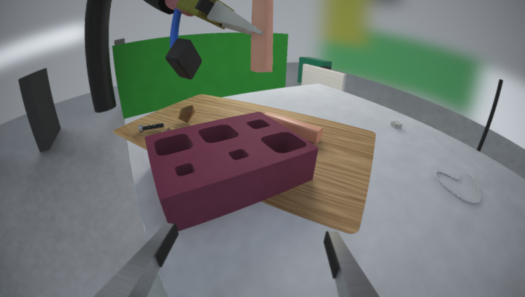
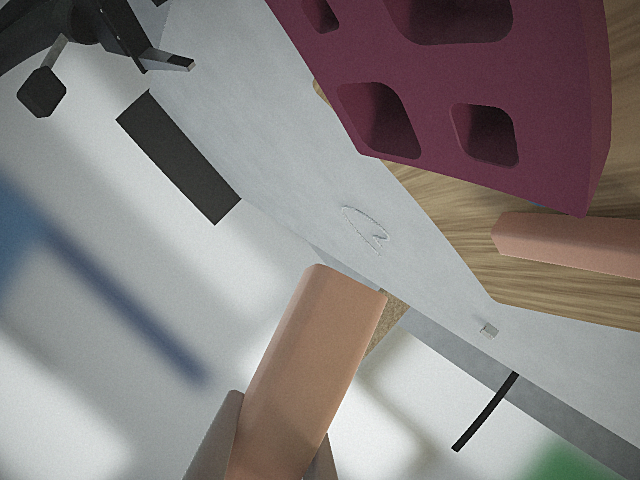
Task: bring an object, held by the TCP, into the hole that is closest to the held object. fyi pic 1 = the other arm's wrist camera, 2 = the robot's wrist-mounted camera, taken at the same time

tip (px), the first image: (261, 70)
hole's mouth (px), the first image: (258, 123)
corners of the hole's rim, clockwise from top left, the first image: (245, 122), (261, 119), (271, 125), (254, 129)
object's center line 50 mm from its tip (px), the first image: (262, 35)
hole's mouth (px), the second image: (483, 135)
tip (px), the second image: (344, 283)
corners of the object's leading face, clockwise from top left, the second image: (302, 270), (319, 261), (393, 299), (362, 300)
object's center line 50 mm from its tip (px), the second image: (276, 425)
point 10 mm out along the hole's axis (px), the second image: (472, 150)
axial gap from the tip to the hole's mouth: 79.0 mm
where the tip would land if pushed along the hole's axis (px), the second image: (474, 135)
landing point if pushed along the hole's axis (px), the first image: (260, 124)
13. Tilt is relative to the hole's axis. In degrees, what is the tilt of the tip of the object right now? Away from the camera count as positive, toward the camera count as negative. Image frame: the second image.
+4°
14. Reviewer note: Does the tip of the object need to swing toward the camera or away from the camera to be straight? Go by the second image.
The tip needs to swing 4° toward the camera.
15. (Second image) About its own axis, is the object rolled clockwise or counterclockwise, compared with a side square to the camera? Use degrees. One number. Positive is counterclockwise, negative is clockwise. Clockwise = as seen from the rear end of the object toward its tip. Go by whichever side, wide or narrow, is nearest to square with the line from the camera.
-15
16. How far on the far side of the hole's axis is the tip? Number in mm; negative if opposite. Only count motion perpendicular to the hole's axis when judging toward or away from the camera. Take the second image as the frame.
3.6
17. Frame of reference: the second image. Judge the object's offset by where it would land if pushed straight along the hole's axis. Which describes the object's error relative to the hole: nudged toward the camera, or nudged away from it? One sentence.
It's nudged away from the camera.
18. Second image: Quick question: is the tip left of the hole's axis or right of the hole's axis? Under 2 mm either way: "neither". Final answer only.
left
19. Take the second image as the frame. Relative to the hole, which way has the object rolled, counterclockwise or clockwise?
counterclockwise
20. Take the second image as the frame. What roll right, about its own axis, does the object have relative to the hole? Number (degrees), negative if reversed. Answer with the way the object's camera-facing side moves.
-35
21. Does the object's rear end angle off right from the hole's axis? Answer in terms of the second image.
yes
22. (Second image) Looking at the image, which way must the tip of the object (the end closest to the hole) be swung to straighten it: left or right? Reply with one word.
right
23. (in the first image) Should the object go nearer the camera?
No
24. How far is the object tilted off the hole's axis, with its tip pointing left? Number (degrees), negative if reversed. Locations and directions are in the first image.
0
